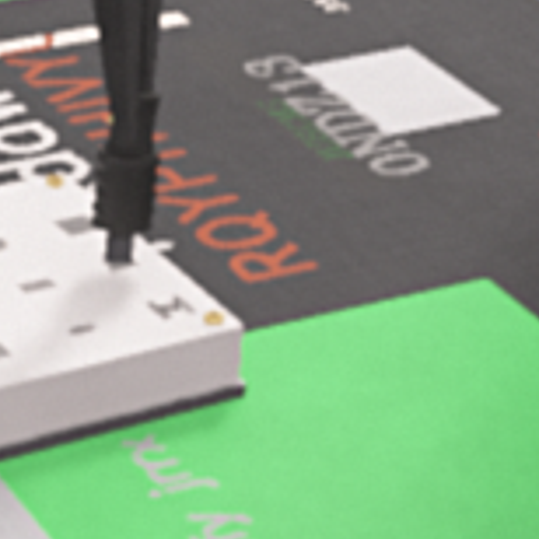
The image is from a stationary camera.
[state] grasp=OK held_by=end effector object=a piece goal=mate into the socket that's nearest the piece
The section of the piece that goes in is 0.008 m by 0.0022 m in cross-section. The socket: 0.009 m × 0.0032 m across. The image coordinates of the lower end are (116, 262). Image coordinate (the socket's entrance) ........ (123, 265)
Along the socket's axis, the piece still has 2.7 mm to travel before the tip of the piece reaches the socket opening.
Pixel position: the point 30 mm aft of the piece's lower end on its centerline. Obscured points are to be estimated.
(129, 155)
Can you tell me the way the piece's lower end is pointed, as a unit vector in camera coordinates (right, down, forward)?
[-0.09, 0.85, 0.52]
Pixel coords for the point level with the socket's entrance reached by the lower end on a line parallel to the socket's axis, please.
(116, 271)
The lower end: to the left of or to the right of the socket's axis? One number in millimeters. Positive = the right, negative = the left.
-1.7
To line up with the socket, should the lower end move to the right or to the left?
Right
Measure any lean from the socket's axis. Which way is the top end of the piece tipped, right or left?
It's tipped right.
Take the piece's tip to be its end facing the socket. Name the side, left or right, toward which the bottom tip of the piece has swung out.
left
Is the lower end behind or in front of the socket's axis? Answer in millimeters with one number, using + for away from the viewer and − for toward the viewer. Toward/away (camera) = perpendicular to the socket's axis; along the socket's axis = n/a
-3.8
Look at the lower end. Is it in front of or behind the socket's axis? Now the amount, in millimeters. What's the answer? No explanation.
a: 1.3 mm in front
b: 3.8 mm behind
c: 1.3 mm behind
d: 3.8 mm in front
d
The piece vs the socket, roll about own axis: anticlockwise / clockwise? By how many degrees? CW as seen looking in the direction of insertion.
Can't tell exactly from this view: probably between 28 degrees clockwise and 26 degrees anticlockwise. A closer look or another angle would help.
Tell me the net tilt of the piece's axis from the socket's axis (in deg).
6 degrees
